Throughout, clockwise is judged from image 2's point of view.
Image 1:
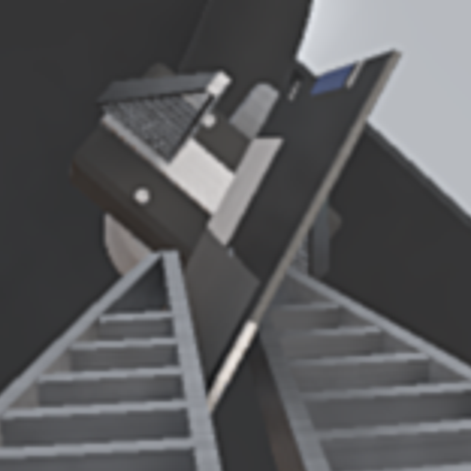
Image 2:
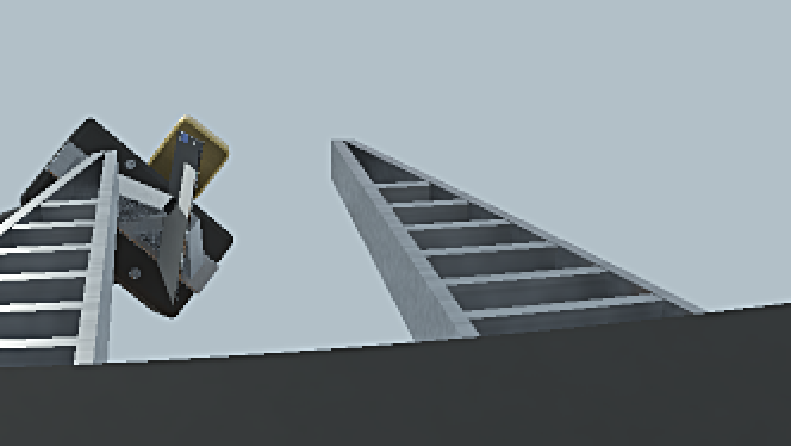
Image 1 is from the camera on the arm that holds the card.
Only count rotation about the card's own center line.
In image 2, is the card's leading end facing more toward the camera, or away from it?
Toward
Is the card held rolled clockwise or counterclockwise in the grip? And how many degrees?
Counterclockwise, 30.7°
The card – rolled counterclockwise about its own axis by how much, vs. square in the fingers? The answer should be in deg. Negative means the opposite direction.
+30.7
